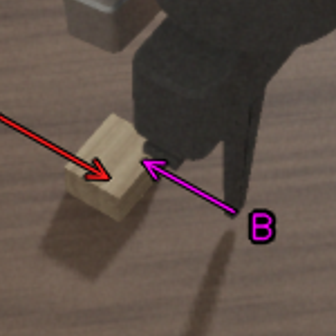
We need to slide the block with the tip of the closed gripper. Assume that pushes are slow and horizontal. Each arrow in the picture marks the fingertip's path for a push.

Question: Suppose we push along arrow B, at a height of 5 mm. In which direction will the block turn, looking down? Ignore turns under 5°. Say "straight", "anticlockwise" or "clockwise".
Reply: anticlockwise
